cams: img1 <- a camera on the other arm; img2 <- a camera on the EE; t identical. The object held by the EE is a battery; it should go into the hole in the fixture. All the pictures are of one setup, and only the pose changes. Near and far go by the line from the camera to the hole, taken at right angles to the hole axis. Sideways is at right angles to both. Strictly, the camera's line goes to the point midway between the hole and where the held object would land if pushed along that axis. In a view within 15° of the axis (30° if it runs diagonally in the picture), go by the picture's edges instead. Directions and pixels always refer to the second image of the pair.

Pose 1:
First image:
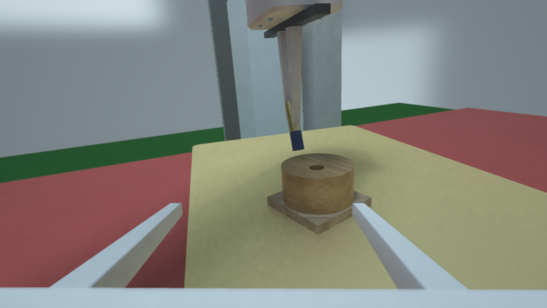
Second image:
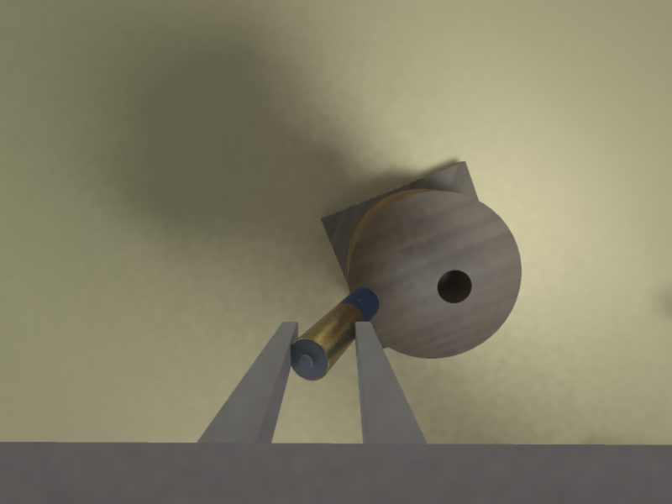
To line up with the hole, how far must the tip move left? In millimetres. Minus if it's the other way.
-28.8
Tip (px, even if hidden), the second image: (364, 302)

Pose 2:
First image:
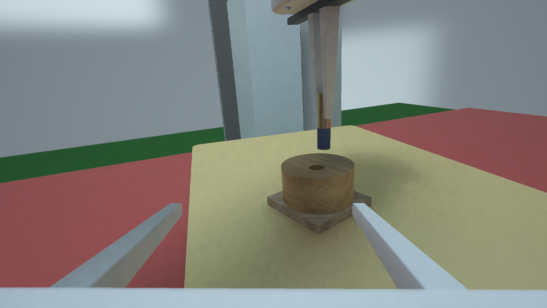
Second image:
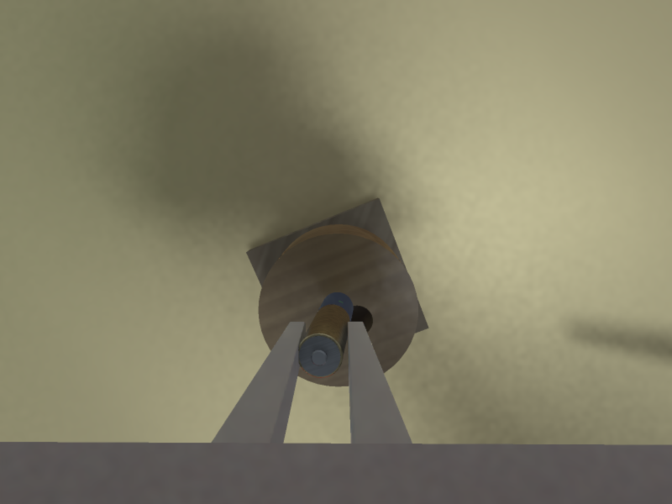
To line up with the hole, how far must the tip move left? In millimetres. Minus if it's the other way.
-6.6
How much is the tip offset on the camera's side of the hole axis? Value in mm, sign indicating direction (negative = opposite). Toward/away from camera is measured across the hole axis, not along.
9.5
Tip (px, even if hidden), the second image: (337, 307)
